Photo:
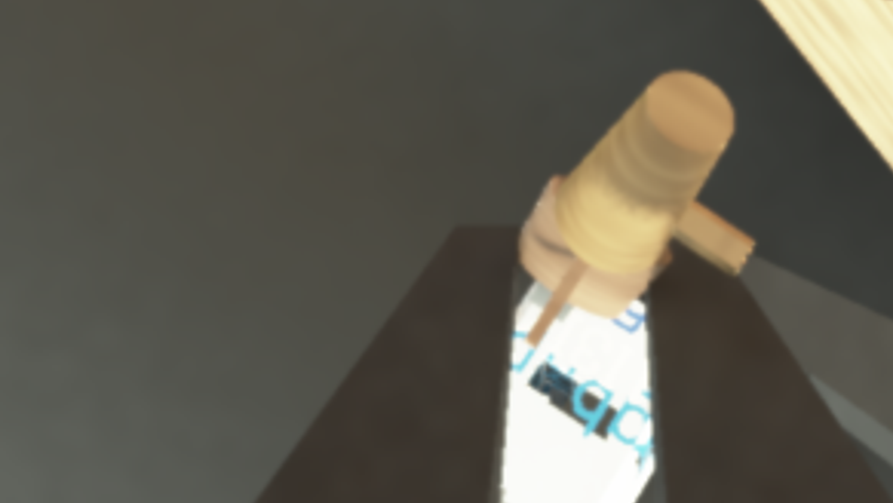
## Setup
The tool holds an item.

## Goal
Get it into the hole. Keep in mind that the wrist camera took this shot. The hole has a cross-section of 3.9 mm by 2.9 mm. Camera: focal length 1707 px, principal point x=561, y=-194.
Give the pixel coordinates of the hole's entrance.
x=552, y=381

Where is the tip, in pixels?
x=552, y=299

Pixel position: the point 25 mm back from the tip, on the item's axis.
x=606, y=225

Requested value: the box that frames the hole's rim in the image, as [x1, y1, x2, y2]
[525, 356, 578, 407]

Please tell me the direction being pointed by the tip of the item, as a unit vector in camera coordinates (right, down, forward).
[-0.17, 0.47, 0.87]

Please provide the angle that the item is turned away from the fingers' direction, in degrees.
41°

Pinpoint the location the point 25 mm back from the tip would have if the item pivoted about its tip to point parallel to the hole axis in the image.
x=549, y=194

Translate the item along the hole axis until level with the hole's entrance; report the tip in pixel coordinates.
x=553, y=339

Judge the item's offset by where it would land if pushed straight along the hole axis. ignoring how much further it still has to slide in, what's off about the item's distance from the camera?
it's too far

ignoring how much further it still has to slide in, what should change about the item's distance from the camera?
make it closer

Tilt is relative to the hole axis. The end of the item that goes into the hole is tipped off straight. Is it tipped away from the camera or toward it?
away

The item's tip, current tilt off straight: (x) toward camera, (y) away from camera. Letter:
y

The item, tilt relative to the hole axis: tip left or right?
left

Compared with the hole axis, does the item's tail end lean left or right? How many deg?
right, 10°

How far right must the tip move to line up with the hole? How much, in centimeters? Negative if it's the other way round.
-0.03

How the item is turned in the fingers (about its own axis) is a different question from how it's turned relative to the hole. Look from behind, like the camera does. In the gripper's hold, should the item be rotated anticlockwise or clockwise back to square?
It should be rotated anticlockwise by 31 degrees.

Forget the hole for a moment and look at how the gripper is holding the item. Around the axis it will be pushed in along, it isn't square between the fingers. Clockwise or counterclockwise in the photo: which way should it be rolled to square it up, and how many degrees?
counterclockwise, 31 degrees
